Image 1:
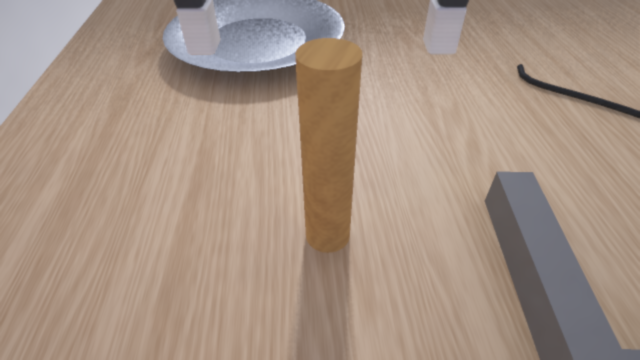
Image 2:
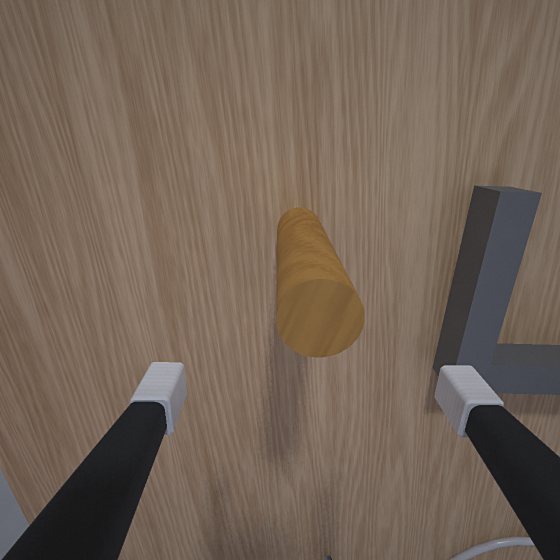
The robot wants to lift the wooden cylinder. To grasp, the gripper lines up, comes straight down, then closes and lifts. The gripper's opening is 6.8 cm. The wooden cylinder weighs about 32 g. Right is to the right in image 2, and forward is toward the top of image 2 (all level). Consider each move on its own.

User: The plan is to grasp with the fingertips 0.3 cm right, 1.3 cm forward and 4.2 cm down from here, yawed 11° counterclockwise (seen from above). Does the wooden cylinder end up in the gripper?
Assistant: Yes

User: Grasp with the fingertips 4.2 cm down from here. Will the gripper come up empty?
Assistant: Yes

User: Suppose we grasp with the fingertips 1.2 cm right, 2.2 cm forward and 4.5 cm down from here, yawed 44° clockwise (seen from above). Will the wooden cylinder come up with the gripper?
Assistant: No

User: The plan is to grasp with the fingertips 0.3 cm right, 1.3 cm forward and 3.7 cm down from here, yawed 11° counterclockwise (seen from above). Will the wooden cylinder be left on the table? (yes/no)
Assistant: no

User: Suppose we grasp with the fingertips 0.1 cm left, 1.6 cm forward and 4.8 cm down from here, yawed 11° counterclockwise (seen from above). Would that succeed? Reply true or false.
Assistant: true

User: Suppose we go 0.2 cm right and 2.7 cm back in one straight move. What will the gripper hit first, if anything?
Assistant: Nothing
